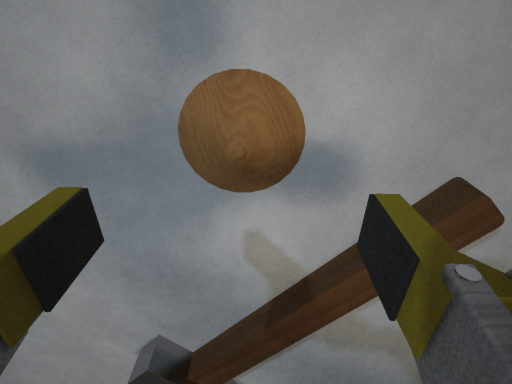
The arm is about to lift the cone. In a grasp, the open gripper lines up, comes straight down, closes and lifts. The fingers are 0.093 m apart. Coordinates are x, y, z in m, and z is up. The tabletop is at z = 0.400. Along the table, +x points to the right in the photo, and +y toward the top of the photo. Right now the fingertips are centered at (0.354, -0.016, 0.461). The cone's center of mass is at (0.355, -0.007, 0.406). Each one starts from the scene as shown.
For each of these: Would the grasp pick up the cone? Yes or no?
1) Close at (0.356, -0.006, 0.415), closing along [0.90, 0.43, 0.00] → No
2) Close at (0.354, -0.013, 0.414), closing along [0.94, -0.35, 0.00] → No
